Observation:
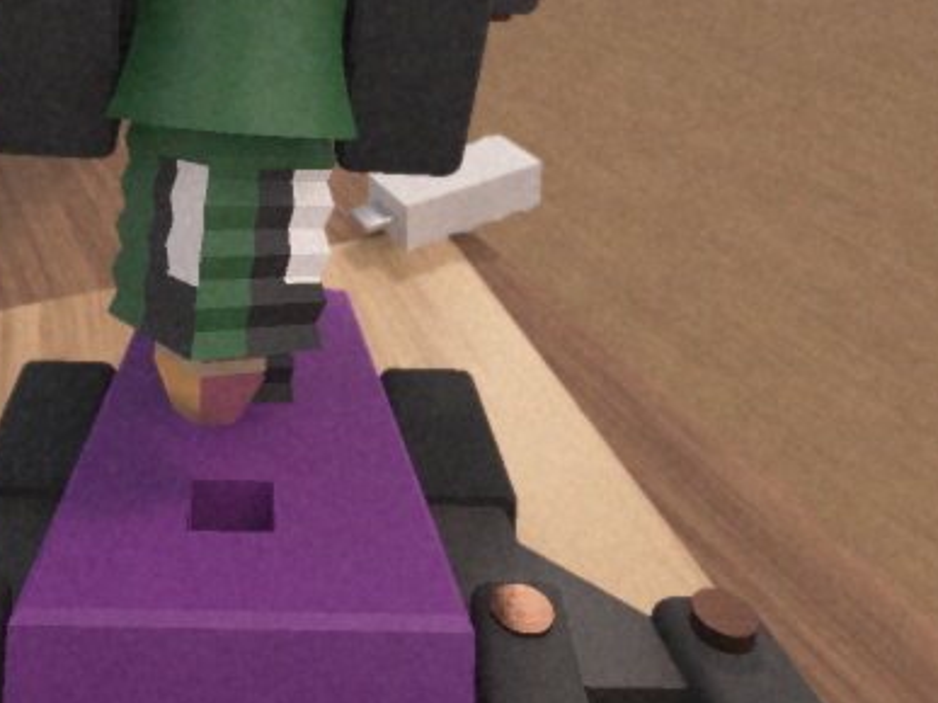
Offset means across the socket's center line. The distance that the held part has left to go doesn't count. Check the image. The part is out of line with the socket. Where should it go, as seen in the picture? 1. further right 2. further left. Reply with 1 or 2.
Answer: 1
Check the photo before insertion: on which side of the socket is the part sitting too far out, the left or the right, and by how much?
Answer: The left, 2.3 mm
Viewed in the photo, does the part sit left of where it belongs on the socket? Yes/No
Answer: Yes
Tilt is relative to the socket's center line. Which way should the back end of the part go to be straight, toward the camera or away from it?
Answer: Toward the camera, by 2°.
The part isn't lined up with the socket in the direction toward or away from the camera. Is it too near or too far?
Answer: Too near
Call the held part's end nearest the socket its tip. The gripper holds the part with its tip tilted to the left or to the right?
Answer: The tip is tilted to the left.
